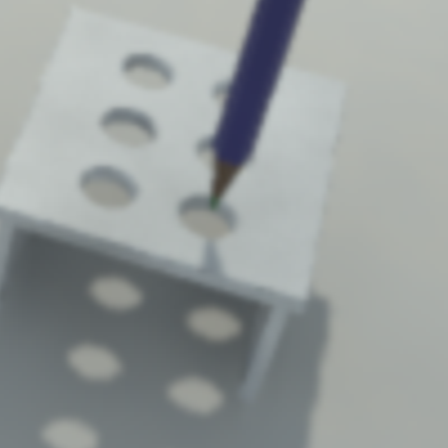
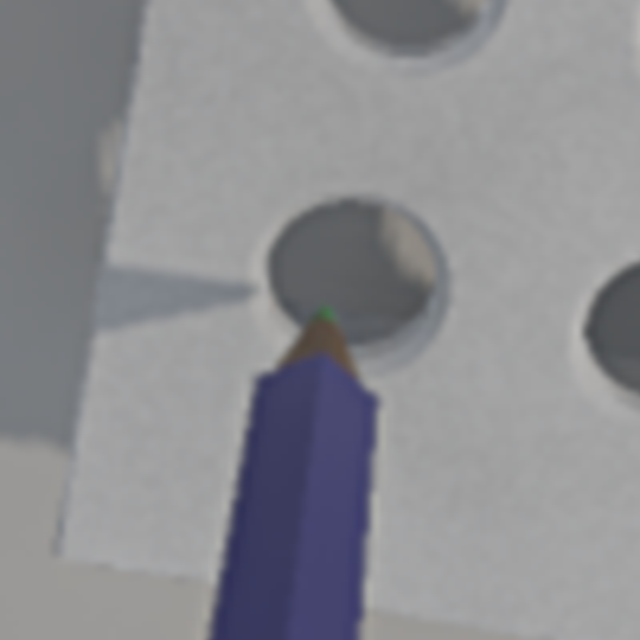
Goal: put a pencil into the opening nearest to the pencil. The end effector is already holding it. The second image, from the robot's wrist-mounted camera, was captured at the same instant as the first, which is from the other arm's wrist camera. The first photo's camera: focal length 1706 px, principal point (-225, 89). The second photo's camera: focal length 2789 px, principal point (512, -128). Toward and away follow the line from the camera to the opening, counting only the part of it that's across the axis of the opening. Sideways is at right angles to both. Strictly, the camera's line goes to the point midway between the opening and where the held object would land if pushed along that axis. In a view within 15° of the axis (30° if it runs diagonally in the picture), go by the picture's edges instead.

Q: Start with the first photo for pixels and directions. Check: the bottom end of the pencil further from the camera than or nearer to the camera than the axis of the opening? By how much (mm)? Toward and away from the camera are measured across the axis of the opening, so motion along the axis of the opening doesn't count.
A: Nearer, 1 mm
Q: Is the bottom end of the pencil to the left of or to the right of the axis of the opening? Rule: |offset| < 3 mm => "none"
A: none
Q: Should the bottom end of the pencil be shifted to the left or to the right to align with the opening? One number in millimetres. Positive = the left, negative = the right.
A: 0
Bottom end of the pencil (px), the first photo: (212, 208)
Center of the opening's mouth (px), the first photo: (207, 216)
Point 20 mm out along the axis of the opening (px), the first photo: (233, 140)
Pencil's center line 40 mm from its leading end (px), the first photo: (265, 45)
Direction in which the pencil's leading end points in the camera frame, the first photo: [-0.07, 0.76, 0.64]
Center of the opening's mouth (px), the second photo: (349, 286)
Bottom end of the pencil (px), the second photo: (325, 311)
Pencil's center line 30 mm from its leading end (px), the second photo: (293, 558)
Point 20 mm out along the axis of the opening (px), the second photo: (330, 433)
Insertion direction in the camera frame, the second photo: [-0.01, -0.24, 0.97]
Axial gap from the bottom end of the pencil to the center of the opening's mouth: 3 mm
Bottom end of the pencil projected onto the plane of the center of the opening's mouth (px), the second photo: (328, 288)
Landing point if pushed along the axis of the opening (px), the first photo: (208, 221)
